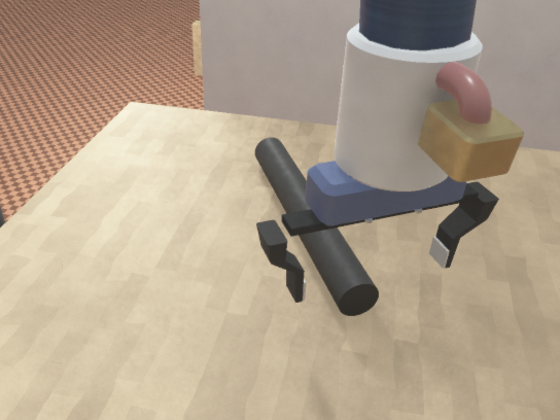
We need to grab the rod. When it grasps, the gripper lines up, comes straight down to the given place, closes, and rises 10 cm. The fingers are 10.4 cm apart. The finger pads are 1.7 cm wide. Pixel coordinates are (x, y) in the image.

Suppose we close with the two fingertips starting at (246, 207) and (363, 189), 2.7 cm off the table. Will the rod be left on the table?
Yes
